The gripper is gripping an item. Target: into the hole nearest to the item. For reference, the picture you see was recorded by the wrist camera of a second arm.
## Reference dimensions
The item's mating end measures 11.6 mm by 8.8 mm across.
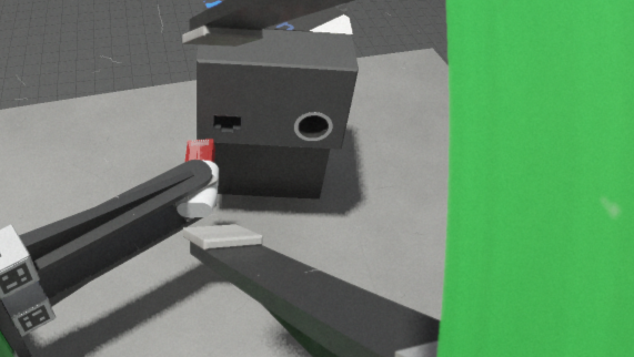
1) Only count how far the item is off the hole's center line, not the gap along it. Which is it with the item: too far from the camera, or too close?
Too far from the camera, 6 mm.

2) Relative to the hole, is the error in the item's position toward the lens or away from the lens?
Away from the lens

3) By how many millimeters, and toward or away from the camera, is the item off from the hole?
6 mm away from the camera.

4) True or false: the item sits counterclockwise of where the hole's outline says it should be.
True.

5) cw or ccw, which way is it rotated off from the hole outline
ccw

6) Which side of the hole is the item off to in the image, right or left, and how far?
Left, 11 mm

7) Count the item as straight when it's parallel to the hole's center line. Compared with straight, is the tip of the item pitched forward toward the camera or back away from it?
The tip is pitched forward toward the camera.

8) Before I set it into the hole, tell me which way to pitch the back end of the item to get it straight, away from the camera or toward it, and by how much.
Toward the camera by 3°

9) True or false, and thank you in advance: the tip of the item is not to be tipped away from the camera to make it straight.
False
